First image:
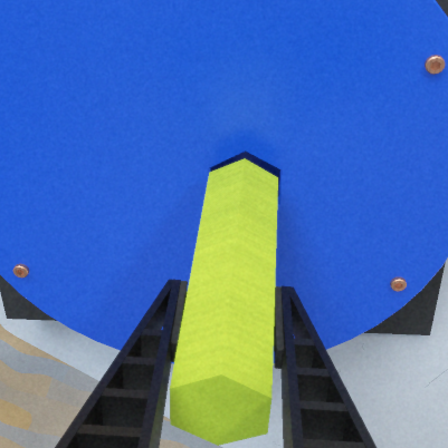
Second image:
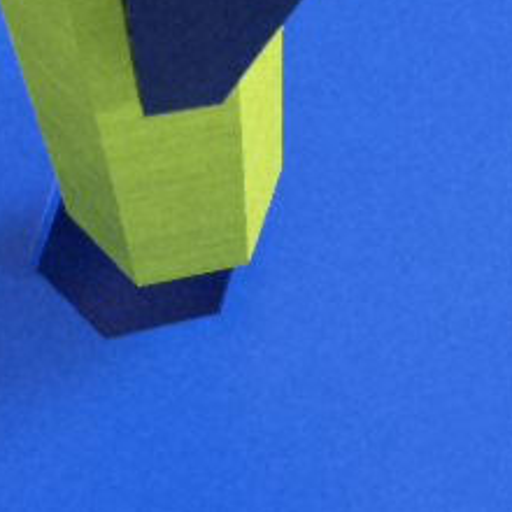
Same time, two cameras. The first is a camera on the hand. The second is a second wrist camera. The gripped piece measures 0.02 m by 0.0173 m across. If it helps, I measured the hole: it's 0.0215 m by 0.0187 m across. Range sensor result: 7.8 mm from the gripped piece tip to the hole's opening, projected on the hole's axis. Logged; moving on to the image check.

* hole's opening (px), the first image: [244, 187]
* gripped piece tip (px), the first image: [242, 191]
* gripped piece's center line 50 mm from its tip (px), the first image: [226, 345]
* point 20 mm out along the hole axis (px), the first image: [241, 231]
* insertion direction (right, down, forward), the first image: [0.06, -0.51, 0.86]
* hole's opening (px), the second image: [137, 236]
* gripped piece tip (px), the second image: [173, 190]
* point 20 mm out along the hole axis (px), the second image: [129, 140]
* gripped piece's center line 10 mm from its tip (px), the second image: [165, 138]
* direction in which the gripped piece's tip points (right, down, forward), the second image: [0.17, 0.42, 0.89]
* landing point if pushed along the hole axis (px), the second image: [174, 224]
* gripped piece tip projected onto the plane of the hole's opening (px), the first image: [243, 175]
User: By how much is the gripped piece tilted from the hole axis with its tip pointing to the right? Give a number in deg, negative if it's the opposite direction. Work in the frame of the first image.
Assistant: 1
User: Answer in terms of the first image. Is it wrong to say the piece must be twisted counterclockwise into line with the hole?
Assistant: No
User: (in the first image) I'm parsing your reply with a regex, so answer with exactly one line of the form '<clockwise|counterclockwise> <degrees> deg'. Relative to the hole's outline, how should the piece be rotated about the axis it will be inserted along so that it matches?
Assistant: counterclockwise 3 deg
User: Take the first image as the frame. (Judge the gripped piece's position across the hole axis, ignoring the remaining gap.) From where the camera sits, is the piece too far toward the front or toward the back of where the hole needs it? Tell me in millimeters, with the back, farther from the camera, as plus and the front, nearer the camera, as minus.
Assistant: -3.7 mm
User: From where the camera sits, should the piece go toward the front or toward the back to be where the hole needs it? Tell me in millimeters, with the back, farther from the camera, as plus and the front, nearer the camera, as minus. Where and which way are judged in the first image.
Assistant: +3.7 mm
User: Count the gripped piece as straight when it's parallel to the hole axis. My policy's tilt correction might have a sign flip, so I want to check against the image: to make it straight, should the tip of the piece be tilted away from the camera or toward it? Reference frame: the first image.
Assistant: The tip should be tilted away from the camera.
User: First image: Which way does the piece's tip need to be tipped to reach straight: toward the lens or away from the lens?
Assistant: Away from the lens, by 3°.
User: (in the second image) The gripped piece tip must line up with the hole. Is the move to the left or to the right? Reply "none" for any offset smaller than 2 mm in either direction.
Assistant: left
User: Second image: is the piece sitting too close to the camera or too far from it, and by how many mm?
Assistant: too far from the camera, 1.0 mm
